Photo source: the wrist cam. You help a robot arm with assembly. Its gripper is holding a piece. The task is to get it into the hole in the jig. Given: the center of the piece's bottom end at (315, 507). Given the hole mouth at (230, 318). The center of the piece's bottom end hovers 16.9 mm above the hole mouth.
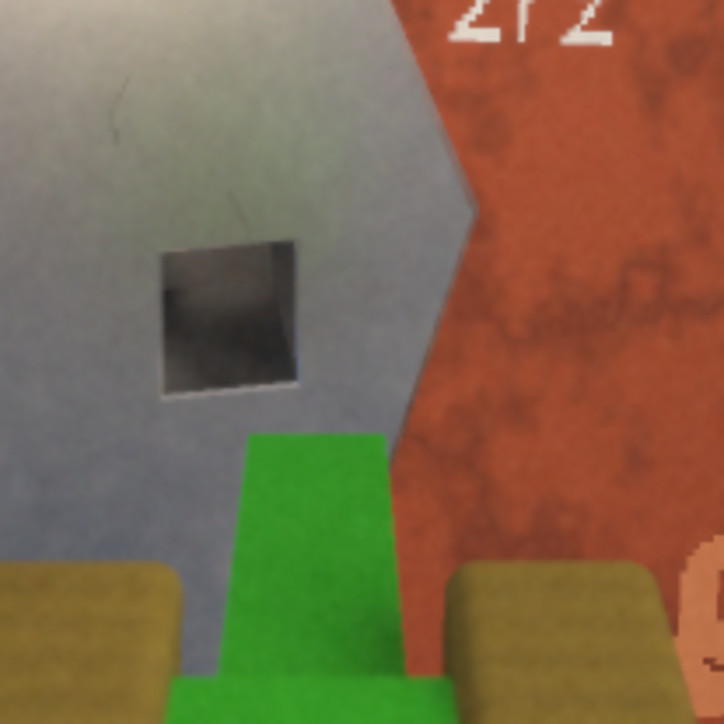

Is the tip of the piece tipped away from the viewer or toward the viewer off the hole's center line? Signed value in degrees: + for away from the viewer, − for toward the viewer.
6
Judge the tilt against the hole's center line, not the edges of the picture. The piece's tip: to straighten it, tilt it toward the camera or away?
Toward, by 6°.
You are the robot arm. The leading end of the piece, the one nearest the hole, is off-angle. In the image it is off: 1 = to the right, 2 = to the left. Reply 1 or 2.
1
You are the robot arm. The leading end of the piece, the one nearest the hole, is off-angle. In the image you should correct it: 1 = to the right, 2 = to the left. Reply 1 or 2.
2
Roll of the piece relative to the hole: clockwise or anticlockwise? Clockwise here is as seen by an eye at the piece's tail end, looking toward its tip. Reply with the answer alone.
clockwise
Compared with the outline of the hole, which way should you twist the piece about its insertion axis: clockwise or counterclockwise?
Twist it counterclockwise.
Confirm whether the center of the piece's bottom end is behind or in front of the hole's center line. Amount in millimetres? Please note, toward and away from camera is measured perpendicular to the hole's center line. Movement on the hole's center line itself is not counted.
behind, 5.1 mm
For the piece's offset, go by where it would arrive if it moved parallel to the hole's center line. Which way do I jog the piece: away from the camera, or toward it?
toward
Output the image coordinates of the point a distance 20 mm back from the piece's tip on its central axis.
(311, 693)
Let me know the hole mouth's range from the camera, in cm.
12.4 cm
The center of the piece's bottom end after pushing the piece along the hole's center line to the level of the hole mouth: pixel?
(286, 380)
